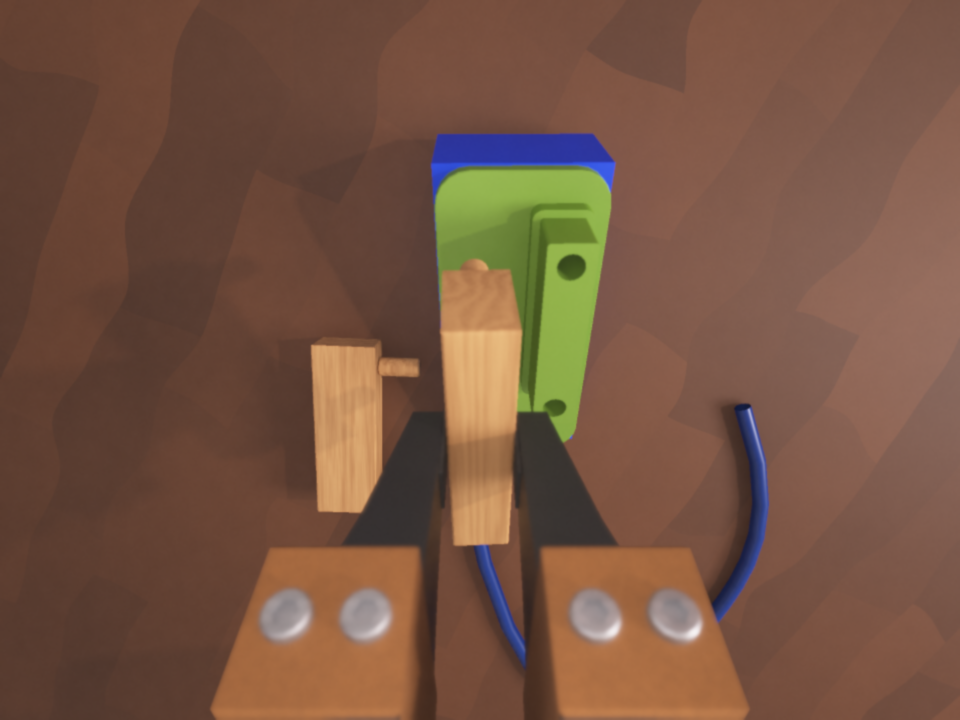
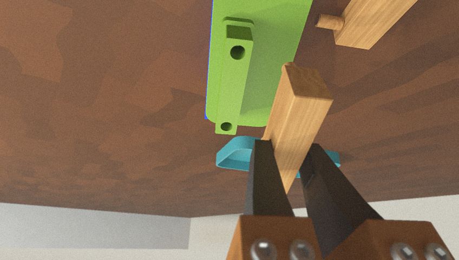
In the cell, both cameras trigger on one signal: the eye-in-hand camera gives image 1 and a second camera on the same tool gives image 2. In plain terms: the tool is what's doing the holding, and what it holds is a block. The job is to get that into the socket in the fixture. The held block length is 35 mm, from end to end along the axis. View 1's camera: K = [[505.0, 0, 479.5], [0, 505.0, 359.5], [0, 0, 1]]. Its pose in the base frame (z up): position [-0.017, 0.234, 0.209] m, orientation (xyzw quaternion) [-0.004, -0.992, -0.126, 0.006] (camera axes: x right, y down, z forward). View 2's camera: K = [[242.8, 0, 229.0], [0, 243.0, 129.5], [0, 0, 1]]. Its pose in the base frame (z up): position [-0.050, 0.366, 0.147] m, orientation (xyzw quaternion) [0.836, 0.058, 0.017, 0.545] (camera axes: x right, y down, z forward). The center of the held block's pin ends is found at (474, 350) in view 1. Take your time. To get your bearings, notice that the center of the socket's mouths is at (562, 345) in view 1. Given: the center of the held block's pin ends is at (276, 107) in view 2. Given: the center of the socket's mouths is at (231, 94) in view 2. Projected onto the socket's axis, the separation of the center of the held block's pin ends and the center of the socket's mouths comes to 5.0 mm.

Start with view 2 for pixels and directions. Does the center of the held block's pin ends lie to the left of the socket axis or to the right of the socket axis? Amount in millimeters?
21.0 mm right
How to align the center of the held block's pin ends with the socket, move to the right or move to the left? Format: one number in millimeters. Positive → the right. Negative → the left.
-21.0
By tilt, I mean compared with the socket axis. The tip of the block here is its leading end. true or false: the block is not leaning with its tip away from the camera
false
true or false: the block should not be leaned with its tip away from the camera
true
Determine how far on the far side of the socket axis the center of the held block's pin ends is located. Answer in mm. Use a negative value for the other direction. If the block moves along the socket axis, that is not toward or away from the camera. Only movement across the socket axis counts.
8.8
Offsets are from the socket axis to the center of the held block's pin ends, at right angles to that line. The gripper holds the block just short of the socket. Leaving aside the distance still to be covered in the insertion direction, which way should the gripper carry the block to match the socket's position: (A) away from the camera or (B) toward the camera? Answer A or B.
B
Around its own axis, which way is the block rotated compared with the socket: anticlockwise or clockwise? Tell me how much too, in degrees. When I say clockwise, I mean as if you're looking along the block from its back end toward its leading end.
0 deg
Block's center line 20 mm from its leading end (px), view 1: (477, 406)
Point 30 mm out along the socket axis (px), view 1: (582, 428)
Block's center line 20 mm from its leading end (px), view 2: (281, 135)
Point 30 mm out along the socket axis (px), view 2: (232, 136)
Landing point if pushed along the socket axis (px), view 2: (274, 101)
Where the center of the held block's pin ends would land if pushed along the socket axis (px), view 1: (474, 338)
